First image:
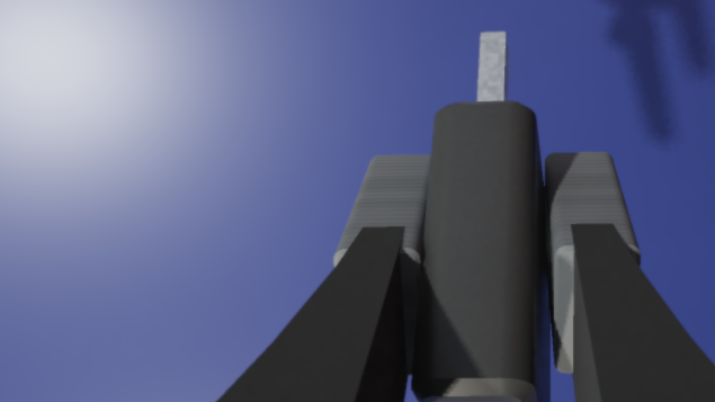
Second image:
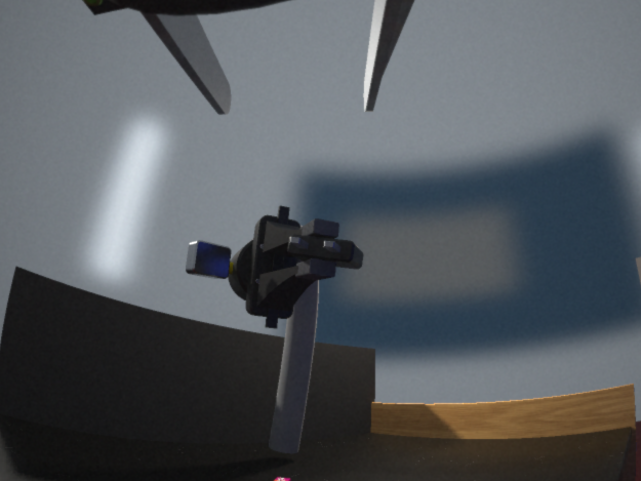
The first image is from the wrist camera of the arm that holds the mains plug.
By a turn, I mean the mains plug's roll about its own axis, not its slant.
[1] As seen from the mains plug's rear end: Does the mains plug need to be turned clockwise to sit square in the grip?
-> Yes

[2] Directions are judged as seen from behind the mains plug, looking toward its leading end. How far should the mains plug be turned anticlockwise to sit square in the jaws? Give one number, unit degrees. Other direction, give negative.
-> -4

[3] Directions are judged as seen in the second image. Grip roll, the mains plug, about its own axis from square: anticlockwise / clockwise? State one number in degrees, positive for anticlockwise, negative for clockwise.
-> -4

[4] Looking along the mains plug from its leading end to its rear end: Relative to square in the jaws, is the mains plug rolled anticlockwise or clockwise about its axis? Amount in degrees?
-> 4 degrees clockwise
